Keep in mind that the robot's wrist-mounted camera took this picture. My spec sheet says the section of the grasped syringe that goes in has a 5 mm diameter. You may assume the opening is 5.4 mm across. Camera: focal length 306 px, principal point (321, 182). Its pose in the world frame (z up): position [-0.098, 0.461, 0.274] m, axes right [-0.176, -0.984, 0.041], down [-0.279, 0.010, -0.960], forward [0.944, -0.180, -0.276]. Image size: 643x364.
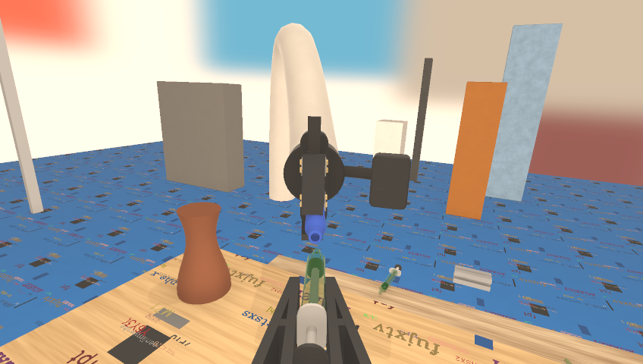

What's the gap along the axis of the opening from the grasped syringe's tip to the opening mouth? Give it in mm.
10.6 mm
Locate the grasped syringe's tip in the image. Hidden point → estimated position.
(316, 251)
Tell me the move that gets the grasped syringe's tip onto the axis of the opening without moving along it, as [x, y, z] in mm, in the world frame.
[0.3, 1.0, 3.6]
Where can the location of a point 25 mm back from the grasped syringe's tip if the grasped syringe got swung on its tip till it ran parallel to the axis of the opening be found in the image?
(316, 274)
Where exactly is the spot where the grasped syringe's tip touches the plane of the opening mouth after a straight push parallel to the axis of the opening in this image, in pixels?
(316, 243)
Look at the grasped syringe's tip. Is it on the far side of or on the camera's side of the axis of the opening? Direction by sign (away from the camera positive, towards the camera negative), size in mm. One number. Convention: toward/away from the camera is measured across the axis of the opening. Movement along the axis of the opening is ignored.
+3.7
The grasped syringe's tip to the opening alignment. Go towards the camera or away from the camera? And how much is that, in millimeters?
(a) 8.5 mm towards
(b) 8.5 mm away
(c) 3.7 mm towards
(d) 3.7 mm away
c
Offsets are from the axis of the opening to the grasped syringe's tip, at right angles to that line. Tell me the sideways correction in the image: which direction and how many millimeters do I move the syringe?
Left, 0.9 mm
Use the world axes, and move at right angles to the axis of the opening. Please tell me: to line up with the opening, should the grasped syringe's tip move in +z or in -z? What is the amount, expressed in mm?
3.6 mm +z
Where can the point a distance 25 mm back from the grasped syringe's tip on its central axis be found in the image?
(315, 272)
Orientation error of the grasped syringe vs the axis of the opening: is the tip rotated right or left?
right
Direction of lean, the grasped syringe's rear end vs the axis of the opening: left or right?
left
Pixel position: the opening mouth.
(315, 237)
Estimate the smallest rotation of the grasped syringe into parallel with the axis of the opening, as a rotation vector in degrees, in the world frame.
[0, -2, 2]
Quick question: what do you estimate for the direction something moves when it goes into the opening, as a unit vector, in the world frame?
[0.99, -0.16, -0.04]
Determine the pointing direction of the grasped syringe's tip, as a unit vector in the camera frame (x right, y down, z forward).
[0.01, -0.20, 0.98]
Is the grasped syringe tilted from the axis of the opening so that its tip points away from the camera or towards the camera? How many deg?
2° away
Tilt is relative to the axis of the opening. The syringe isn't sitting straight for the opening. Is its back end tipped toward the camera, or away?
Toward
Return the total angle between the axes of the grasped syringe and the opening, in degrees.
2
